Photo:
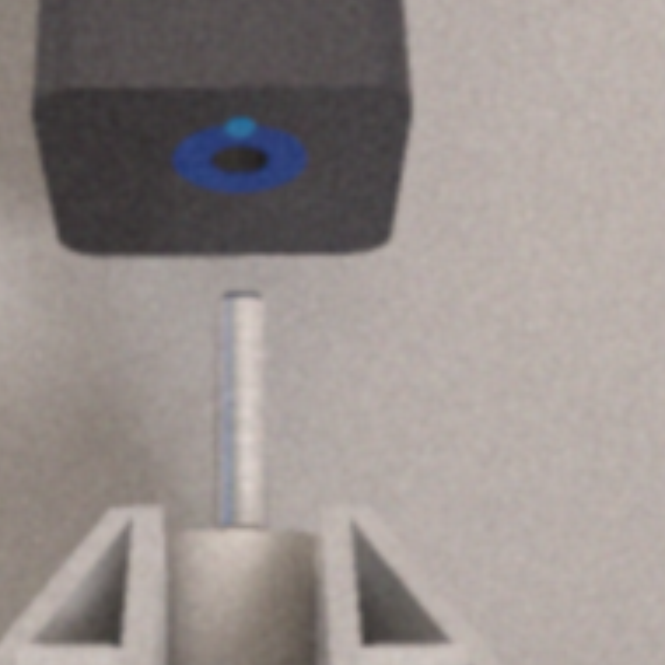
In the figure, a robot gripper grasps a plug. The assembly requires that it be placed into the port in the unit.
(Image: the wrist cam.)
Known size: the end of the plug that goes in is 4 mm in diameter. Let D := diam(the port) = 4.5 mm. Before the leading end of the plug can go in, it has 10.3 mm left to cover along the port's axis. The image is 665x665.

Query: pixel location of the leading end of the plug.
[241, 295]
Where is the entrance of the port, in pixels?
[240, 159]
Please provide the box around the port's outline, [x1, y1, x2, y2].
[210, 144, 269, 173]
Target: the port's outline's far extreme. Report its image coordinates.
[240, 174]
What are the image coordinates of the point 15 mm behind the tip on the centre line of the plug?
[241, 495]
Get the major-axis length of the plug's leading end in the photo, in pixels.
37
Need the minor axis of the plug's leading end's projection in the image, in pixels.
9
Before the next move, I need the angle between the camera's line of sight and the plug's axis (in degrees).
76.4
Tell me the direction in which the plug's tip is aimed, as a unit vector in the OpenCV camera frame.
[0.00, -0.91, 0.41]
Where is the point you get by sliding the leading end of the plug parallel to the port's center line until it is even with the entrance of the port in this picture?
[240, 176]
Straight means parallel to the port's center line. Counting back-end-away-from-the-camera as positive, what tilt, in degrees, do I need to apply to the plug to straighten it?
-11.6 degrees
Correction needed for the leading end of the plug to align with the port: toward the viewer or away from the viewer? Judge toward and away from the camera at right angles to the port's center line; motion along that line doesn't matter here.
toward
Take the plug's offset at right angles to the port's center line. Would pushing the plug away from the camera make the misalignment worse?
Yes
